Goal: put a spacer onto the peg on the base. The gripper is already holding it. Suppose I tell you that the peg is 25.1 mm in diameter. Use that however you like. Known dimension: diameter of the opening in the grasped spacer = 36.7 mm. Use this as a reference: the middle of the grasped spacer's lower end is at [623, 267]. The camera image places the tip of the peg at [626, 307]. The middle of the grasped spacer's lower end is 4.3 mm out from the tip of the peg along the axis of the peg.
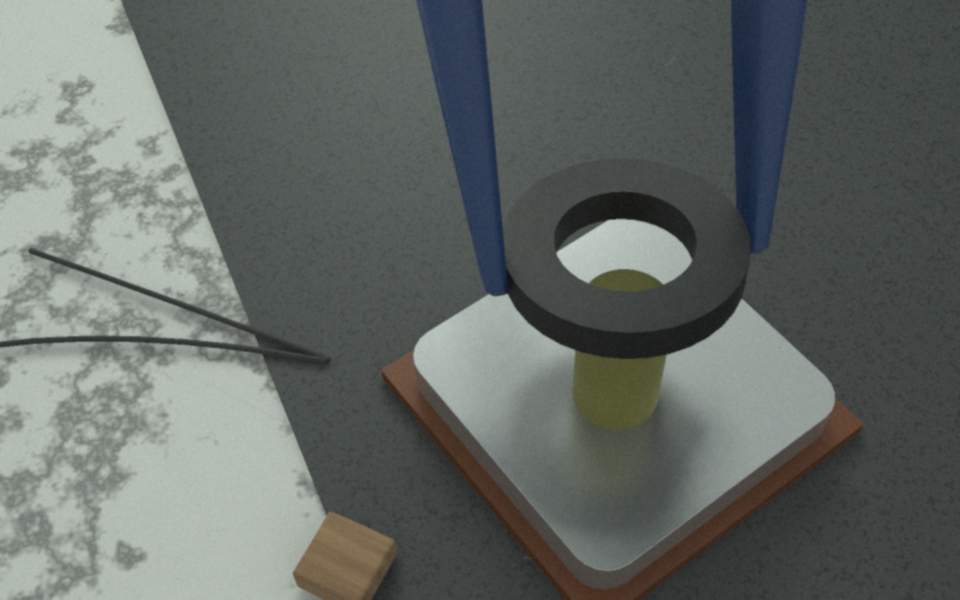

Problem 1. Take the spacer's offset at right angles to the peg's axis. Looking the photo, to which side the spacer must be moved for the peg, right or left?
Right
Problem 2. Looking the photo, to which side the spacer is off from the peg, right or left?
Left
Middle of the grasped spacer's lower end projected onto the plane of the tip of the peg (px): [622, 277]
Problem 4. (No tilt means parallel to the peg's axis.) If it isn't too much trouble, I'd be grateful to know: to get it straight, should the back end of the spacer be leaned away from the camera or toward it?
Toward
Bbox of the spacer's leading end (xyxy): [502, 186, 744, 359]
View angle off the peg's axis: 35 deg
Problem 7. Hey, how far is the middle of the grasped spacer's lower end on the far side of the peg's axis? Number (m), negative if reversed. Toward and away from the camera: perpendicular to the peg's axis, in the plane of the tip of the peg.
0.0095
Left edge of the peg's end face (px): [579, 300]
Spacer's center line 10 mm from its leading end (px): [624, 240]
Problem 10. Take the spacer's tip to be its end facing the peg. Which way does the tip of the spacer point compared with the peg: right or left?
Right
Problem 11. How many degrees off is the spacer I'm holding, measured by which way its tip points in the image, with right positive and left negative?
3°
